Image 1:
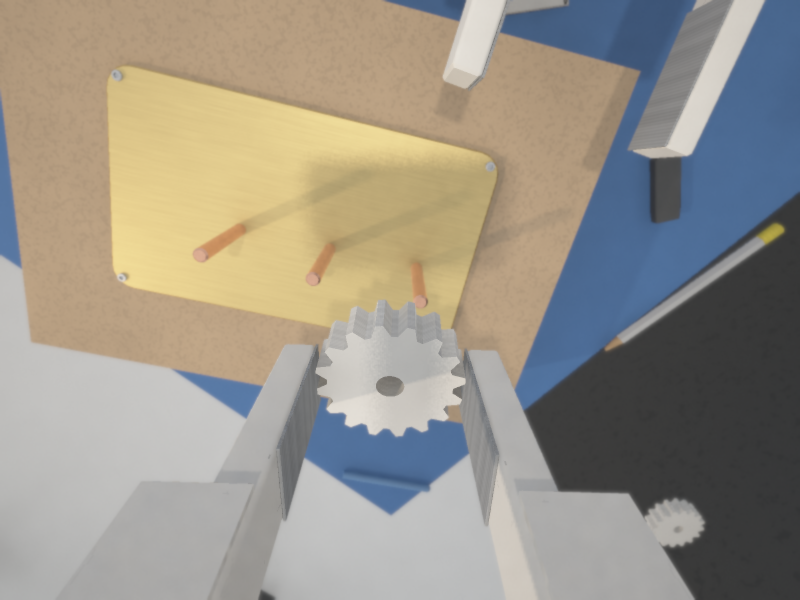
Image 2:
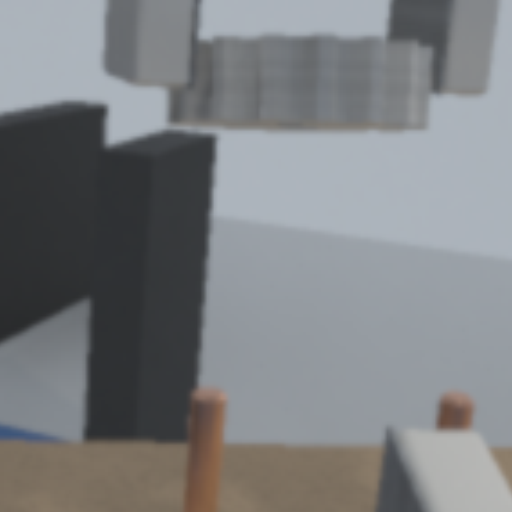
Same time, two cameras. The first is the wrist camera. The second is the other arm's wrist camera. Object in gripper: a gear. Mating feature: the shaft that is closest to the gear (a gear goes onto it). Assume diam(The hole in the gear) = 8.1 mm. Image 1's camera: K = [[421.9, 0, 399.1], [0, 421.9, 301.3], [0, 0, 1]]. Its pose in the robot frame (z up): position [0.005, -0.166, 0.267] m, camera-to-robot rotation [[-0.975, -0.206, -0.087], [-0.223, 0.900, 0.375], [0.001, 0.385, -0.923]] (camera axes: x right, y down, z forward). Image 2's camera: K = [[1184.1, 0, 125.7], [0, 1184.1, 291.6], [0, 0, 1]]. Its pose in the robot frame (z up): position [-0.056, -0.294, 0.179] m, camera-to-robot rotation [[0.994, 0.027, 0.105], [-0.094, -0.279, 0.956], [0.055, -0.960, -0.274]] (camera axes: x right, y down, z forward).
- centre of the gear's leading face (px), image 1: (391, 357)
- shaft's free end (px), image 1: (420, 302)
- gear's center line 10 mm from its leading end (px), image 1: (390, 380)
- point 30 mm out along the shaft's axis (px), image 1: (424, 336)
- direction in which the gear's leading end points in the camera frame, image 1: [0.02, -0.55, 0.84]
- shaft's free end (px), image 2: (209, 391)
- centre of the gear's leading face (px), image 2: (295, 126)
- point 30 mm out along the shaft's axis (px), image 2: (223, 223)
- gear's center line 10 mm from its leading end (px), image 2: (297, 65)
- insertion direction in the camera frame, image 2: [-0.06, 0.96, 0.27]
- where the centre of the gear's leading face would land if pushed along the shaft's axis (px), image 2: (270, 389)
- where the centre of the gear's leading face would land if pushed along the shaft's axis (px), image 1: (393, 300)

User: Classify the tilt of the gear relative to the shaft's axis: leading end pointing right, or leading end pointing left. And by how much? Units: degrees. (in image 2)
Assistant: right, 3°

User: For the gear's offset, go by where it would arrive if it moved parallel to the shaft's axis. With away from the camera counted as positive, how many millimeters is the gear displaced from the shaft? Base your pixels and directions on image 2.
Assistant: 3.8 mm

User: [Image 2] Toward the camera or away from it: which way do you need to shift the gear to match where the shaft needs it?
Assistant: Toward

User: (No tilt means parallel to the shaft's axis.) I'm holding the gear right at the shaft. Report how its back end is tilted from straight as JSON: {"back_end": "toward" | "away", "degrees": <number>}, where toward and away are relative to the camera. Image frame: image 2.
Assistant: {"back_end": "away", "degrees": 10}

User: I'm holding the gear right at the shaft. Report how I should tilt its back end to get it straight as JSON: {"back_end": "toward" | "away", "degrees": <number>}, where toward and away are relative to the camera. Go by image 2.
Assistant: {"back_end": "toward", "degrees": 10}

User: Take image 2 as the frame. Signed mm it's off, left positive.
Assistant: -10.6 mm
